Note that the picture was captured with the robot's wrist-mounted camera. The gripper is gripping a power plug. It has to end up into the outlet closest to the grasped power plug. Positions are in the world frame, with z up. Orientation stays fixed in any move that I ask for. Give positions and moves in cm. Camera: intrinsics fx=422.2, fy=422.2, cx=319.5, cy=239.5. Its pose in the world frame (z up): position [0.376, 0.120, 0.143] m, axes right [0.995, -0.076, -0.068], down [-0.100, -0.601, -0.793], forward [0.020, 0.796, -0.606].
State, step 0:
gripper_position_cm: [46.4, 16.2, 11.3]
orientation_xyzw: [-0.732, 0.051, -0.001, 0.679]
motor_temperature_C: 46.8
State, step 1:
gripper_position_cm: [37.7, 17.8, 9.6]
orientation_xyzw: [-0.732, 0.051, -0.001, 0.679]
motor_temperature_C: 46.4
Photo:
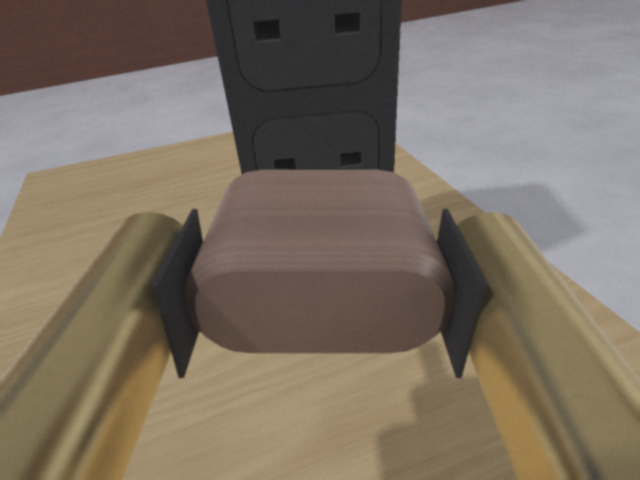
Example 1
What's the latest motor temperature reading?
46.4 C
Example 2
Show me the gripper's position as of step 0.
[46.4, 16.2, 11.3]
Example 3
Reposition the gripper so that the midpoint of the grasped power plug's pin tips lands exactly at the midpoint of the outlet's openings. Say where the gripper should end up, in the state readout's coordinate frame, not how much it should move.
[37.8, 21.2, 8.2]
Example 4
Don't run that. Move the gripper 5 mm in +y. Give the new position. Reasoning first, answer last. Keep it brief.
Now at [37.7, 17.8, 9.6]
Move by [0.0, 0.5, 0.0]
x: 37.7 + 0.0 = 37.7
y: 17.8 + 0.5 = 18.3
z: 9.6 + 0.0 = 9.6
Answer: [37.7, 18.3, 9.6]
